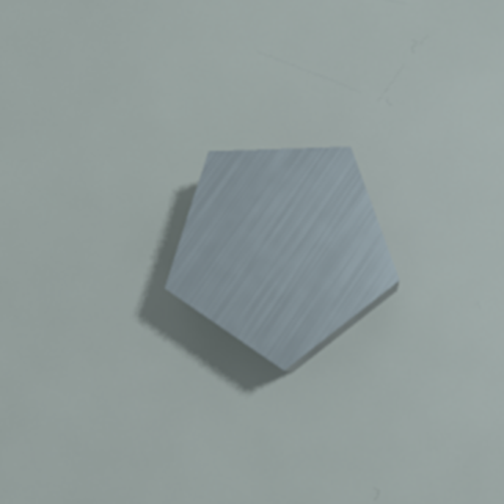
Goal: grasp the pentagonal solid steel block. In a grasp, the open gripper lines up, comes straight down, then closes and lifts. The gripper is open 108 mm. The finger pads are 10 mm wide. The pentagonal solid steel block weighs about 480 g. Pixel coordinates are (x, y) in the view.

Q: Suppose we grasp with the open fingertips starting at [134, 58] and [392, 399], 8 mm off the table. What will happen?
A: It's held firmly, and lifts cleanly.
